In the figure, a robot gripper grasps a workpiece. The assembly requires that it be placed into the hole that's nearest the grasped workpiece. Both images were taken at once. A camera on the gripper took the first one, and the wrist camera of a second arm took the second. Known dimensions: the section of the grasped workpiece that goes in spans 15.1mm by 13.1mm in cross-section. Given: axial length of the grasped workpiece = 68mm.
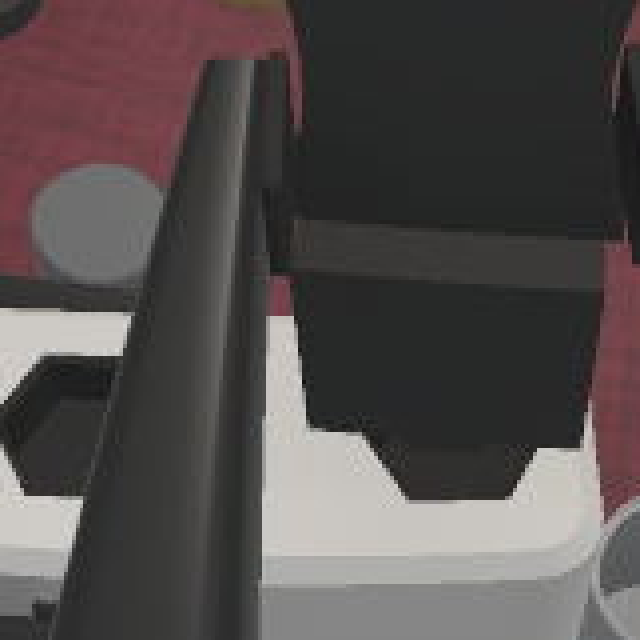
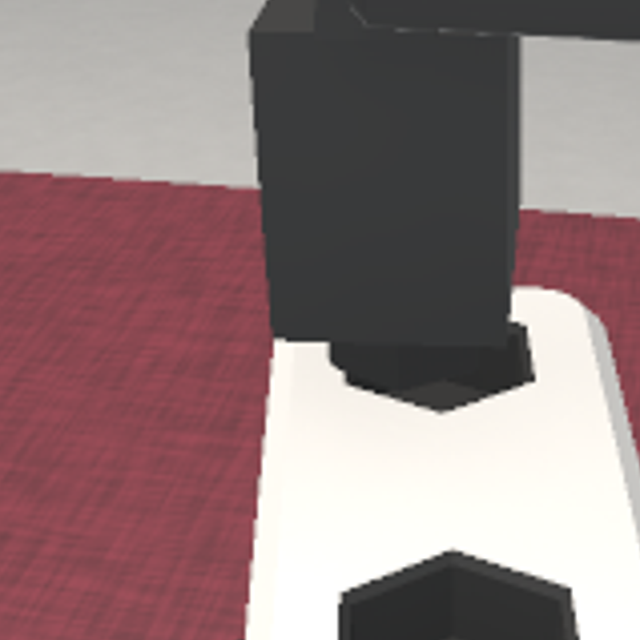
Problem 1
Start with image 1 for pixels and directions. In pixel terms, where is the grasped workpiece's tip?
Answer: [451, 400]

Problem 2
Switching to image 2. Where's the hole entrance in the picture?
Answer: [438, 353]

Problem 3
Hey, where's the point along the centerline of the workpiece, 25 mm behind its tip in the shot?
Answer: [399, 88]

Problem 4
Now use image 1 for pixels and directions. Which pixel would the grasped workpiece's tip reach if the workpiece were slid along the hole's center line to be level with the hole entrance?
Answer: [451, 403]

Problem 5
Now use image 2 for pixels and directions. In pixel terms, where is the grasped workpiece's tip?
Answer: [408, 348]

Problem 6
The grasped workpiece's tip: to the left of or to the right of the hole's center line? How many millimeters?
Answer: left, 2.7 mm

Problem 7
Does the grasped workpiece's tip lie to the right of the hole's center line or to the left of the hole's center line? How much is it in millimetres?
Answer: left, 2.7 mm

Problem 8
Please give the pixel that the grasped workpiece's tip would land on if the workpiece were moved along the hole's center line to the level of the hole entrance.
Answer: [408, 355]

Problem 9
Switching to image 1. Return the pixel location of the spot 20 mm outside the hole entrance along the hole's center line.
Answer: [458, 322]

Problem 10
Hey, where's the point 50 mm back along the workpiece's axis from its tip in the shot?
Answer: [458, 61]

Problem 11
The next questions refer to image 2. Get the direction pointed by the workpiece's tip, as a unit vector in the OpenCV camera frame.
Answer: [0.01, 0.86, 0.50]

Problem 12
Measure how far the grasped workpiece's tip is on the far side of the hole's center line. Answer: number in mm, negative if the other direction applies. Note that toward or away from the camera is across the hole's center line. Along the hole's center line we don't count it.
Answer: -0.3

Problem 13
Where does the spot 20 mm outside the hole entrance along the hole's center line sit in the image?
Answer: [439, 150]

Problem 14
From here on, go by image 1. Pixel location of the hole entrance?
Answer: [454, 426]

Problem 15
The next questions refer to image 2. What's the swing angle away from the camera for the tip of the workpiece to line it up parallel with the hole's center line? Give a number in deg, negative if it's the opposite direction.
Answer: 0

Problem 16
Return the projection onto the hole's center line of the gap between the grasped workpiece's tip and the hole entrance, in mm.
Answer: 0.8 mm

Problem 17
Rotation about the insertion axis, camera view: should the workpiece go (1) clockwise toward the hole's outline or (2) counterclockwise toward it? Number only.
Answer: 2

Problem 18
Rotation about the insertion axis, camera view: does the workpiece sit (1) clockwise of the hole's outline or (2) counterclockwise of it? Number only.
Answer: 1
